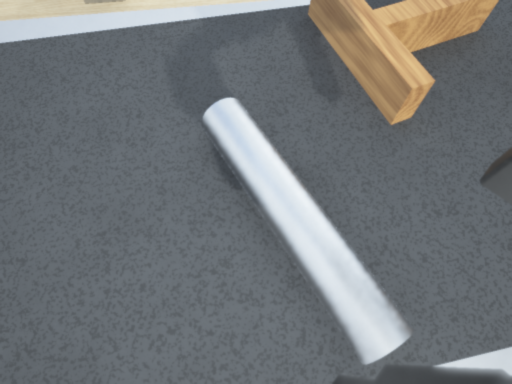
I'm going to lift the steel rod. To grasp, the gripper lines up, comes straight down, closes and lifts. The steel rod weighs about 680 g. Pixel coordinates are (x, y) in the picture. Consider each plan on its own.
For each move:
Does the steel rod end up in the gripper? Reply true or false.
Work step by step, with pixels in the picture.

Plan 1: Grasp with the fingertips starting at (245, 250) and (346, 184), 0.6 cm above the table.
Way in: clear.
The fingers overlap it by 2.1 cm from their tips.
Width at the pads: 2.7 cm
Once gripped, the pads press on it head-on.
Weight: about 680 g
Center of mass: (291, 212), 0.1 cm horizontally from the middle of where it's gripped
The pads can hold that.
Answer: true

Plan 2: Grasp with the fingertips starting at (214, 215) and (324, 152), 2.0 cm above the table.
Way in: clear.
The fingers overlap it by 0.8 cm from their tips.
They meet a corner or a slope.
That's too steep for friction to hold.
Answer: false

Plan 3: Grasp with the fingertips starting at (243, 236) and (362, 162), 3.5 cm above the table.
Way in: clear.
Between the pads: nothing. They close 0.7 cm short of it.
Answer: false

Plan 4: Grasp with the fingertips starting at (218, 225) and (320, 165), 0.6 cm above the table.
Way in: clear.
The fingers overlap it by 2.1 cm from their tips.
Width at the pads: 2.7 cm
Once gripped, the pads press on it head-on.
Weight: about 680 g
Center of mass: (291, 212), 1.7 cm horizontally from the middle of where it's gripped
The pads can hold that.
Answer: true
